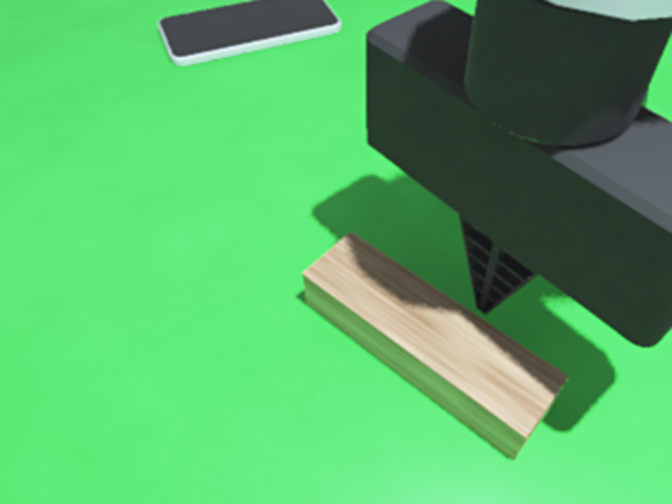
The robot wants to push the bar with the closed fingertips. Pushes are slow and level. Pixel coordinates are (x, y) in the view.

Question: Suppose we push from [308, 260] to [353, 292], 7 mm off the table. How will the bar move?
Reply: It slides along with almost no turn.
